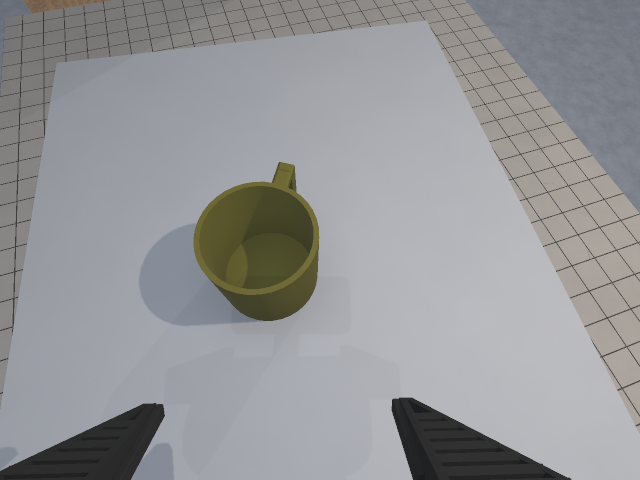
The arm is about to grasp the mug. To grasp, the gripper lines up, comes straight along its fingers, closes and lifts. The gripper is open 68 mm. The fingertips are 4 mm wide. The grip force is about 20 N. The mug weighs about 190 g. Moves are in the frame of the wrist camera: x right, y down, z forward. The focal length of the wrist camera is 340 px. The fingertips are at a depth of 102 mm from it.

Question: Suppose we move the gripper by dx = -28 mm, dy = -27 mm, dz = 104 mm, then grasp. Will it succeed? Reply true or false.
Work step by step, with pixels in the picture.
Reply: Open fingertips: (197, 278) and (309, 277)
Their height above the table: 69 mm
Way in: clear.
The fingers overlap it by 10 mm from their tips.
They meet a corner or a slope.
That's too steep for friction to hold.
Answer: false
